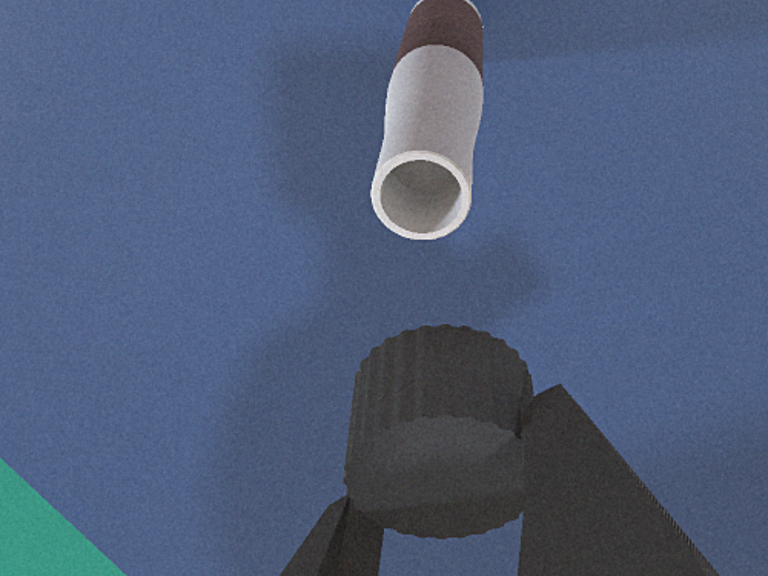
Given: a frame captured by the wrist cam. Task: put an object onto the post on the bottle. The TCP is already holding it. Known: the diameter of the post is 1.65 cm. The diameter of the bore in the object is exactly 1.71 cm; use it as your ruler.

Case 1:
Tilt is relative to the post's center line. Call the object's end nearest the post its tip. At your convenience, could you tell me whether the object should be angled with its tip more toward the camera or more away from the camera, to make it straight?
Away

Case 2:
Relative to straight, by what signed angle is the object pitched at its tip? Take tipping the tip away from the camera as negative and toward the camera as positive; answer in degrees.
+6.0°

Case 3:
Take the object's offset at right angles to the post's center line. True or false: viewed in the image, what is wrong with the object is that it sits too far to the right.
True

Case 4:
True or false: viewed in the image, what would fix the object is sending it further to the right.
False

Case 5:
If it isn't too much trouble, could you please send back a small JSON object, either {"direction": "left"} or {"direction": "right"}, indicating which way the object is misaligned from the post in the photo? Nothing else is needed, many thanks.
{"direction": "right"}

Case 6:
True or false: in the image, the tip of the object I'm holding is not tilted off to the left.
False

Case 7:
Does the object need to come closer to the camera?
Yes.

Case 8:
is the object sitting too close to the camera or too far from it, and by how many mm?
too far from the camera, 2.0 mm

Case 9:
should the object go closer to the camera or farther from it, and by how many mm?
closer to the camera, 2.0 mm
